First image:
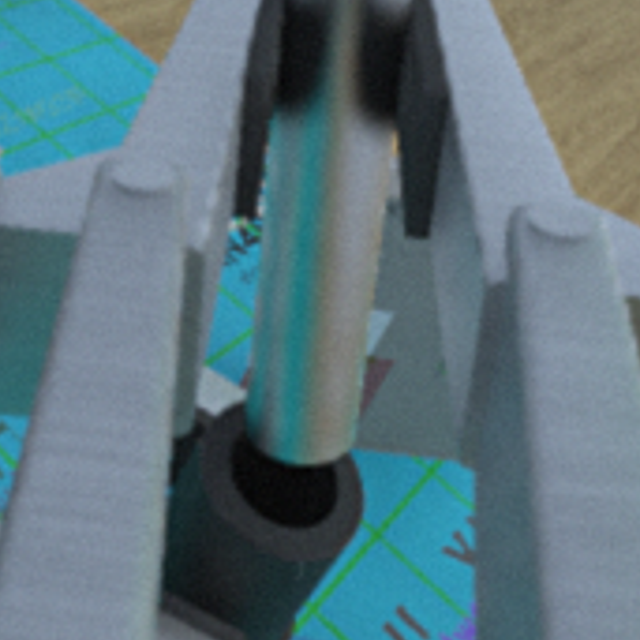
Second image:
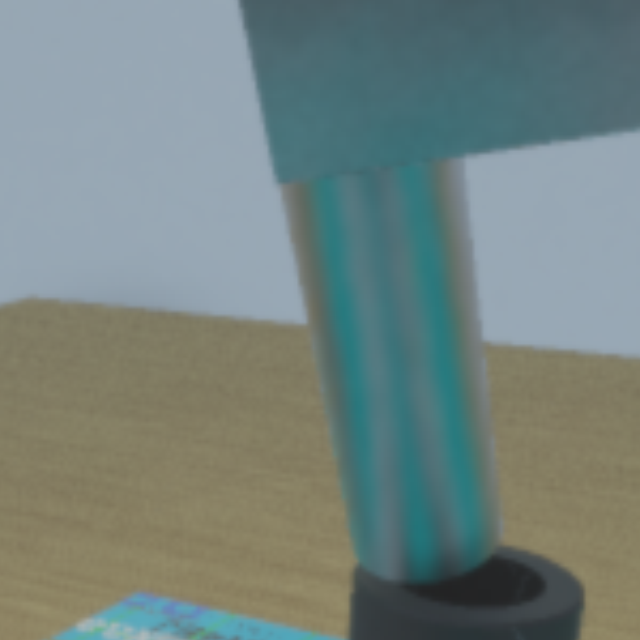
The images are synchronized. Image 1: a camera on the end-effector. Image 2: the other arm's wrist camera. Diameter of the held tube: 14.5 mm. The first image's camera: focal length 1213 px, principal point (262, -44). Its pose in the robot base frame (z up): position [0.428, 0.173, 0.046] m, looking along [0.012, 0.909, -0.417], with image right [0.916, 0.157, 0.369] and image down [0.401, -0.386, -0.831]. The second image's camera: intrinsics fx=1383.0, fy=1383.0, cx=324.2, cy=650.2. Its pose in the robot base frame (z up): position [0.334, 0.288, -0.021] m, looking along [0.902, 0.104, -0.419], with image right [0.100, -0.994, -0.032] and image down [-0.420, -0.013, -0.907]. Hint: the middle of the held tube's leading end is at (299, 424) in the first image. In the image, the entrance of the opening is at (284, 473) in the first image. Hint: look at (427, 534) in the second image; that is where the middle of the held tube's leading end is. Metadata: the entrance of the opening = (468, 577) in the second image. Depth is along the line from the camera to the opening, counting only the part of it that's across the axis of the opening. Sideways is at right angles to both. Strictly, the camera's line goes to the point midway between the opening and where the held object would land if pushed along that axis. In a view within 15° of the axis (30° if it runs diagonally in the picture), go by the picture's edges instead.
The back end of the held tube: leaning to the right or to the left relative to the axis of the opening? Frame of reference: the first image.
left

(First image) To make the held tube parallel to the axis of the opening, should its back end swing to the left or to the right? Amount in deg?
21° right

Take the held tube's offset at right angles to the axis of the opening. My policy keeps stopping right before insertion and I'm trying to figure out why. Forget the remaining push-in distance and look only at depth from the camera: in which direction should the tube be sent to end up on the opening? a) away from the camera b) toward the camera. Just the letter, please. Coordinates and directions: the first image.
b

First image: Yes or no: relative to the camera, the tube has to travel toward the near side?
Yes

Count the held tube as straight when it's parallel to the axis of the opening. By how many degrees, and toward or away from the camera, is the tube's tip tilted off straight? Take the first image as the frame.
6 degrees, toward the camera.

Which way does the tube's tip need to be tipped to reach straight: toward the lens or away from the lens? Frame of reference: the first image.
Away from the lens, by 6°.
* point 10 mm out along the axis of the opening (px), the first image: (315, 426)
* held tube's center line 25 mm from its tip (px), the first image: (318, 253)
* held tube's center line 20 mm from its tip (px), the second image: (399, 351)
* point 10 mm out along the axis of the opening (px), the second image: (479, 478)
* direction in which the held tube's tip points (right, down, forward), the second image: [0.17, 0.73, 0.66]
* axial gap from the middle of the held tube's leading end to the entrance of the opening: 4.2 mm
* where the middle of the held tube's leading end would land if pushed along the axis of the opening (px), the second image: (423, 575)
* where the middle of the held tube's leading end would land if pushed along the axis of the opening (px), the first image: (287, 443)
